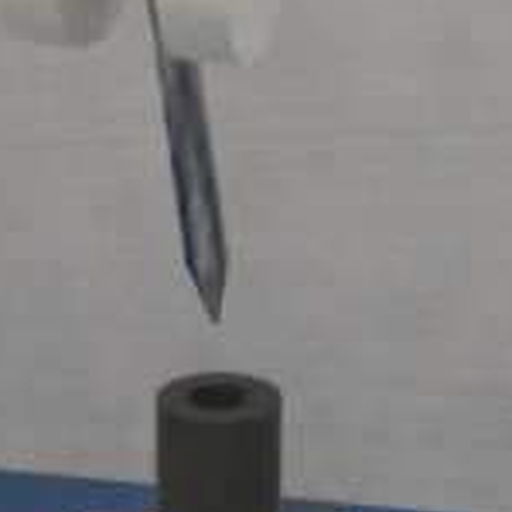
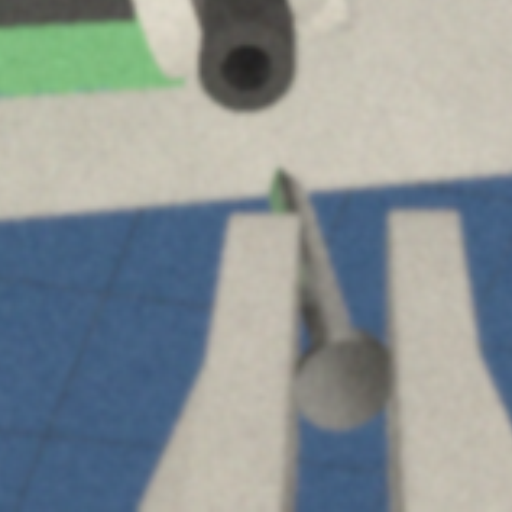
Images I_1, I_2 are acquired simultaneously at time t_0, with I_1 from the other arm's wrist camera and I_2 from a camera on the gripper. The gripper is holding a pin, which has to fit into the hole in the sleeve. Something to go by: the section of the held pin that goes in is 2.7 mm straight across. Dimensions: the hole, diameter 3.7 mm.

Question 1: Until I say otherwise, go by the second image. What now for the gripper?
Tilt the pin's back end 8.3° to the left, pivoting on its tip. Move the pin 2 mm to the left and 7 mm toward the viewer. Then push it straight in.
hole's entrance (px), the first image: [219, 396]
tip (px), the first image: [216, 322]
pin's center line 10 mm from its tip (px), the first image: [193, 161]
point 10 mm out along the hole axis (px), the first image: [220, 224]
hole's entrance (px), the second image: [246, 68]
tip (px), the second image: [278, 168]
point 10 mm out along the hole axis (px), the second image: [244, 133]
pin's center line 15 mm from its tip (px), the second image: [313, 279]
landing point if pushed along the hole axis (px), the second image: [278, 158]
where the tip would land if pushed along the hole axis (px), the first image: [215, 346]
